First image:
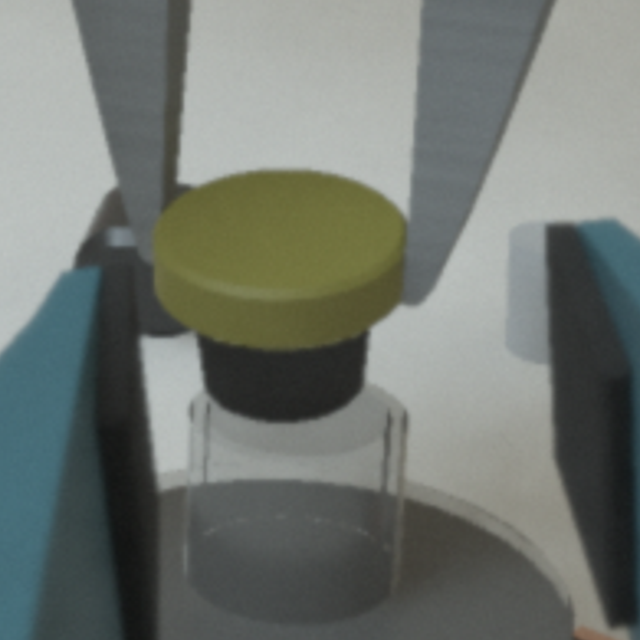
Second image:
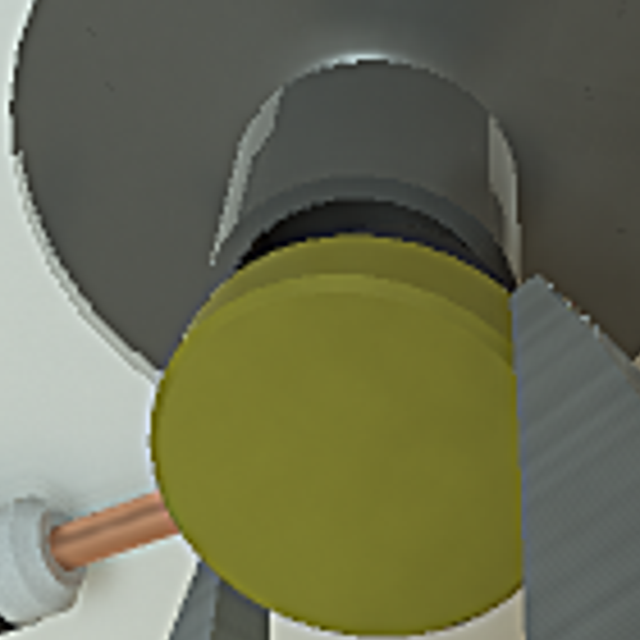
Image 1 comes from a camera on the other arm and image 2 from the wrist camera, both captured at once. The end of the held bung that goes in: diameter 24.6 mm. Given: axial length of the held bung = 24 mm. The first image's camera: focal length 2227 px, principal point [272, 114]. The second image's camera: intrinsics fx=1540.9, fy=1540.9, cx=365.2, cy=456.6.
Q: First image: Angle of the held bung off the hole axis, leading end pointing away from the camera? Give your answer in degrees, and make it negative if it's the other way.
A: 8.9
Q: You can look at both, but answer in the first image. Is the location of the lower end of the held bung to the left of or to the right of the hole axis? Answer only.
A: left
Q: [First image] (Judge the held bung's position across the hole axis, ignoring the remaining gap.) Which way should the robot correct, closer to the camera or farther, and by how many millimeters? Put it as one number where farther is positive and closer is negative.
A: -3.0 mm
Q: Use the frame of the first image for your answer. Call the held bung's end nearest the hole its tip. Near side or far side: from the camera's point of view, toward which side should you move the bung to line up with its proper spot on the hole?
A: Near side
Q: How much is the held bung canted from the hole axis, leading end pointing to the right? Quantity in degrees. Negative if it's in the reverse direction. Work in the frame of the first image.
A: 3.0
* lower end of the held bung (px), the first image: [283, 376]
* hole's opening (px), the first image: [298, 413]
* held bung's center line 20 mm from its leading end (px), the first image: [281, 251]
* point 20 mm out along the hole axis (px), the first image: [305, 279]
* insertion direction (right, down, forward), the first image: [-0.04, 0.95, 0.31]
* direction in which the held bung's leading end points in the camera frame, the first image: [0.02, 0.89, 0.45]
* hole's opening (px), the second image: [361, 317]
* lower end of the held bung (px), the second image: [399, 336]
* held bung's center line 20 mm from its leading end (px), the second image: [363, 449]
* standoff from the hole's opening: 0.0041 m
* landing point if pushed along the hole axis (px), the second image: [401, 312]
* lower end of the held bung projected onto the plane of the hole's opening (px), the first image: [282, 403]
